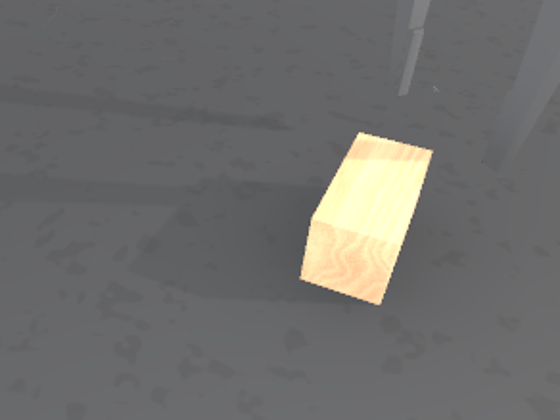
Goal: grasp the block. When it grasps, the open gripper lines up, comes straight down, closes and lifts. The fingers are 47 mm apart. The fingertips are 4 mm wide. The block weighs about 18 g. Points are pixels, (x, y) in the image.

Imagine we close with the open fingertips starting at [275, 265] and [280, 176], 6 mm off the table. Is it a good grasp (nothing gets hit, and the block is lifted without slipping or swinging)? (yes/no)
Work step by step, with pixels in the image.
Way in: clear.
Between the pads: nothing. They close 6 mm to the side of it.
Answer: no
